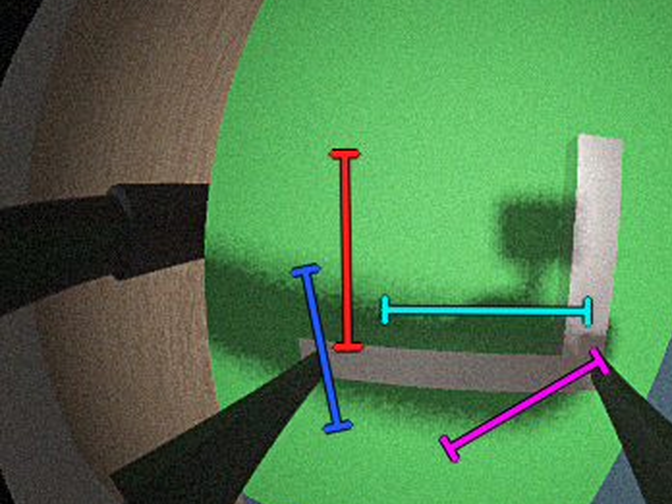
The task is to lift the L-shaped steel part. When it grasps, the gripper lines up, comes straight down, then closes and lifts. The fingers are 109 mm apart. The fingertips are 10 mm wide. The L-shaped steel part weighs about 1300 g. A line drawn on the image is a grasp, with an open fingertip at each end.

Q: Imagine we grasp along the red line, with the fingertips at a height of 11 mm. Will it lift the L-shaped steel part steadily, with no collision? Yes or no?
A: No
